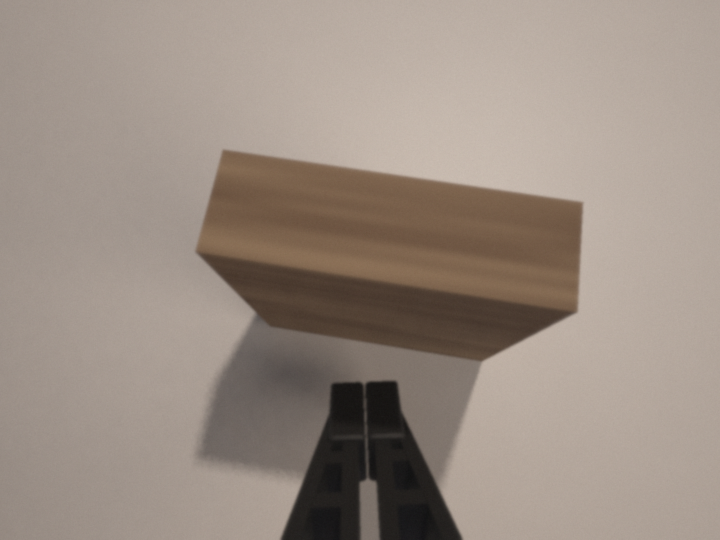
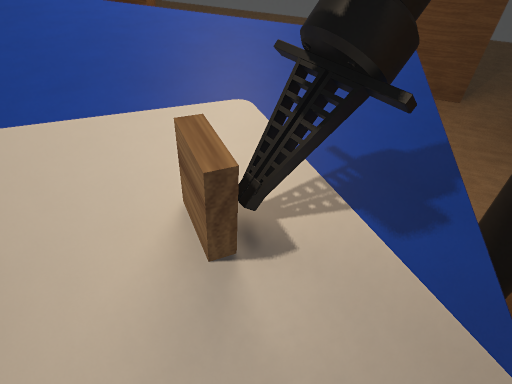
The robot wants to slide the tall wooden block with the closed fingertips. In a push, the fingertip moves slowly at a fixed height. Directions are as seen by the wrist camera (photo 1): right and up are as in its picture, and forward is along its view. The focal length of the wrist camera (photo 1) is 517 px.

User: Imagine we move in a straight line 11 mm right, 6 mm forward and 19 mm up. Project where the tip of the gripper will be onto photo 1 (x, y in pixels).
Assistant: [410, 314]

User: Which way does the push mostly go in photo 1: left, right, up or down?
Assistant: up

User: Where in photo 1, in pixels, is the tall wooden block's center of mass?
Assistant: [384, 281]

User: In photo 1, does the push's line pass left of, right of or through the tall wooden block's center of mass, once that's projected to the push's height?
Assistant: Right of it

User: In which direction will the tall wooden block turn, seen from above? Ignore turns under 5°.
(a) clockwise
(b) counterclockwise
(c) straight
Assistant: b
